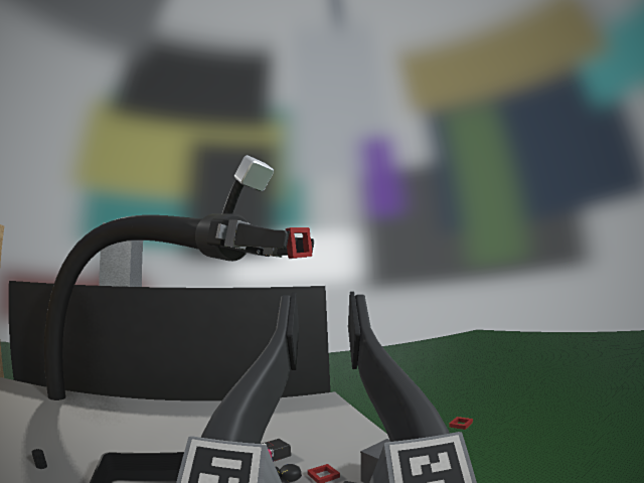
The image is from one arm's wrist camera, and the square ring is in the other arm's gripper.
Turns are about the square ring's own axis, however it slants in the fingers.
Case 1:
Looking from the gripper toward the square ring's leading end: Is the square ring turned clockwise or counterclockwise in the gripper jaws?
Clockwise

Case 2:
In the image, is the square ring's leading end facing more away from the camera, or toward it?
Toward

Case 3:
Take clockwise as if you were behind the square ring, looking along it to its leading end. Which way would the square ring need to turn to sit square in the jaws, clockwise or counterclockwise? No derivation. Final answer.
Counterclockwise
